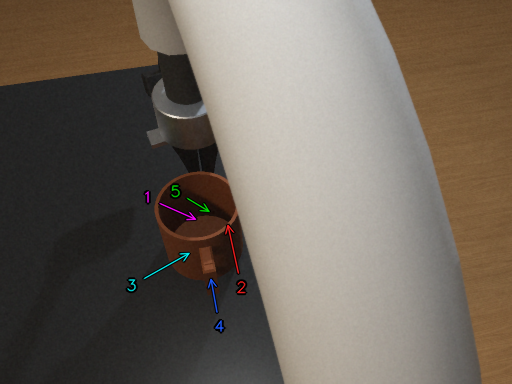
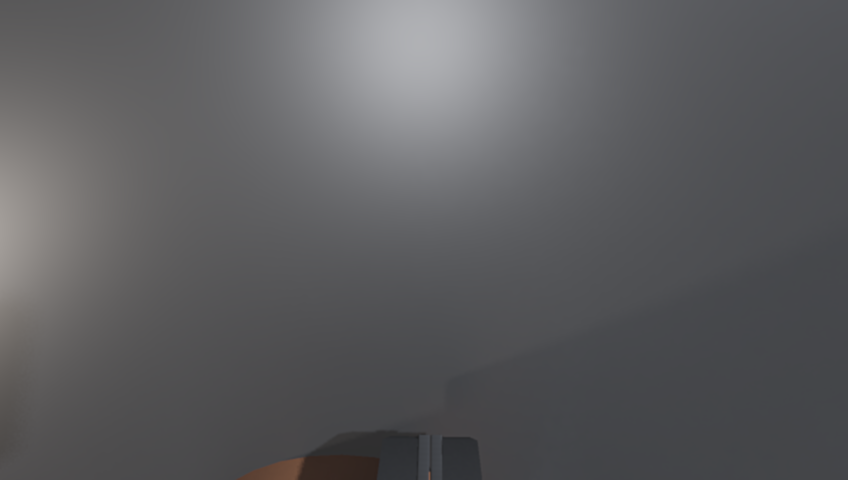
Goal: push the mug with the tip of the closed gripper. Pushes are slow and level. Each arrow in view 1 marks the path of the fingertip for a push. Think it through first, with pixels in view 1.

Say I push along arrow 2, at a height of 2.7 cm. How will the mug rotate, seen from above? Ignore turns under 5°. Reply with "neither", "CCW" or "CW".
Center of mass: (202, 234)
Path: (238, 273) to (227, 225)
Looking along the push, its line passes 2.8 cm right of the center of mass.
Pushing on the right turns it counterclockwise.
Answer: CCW
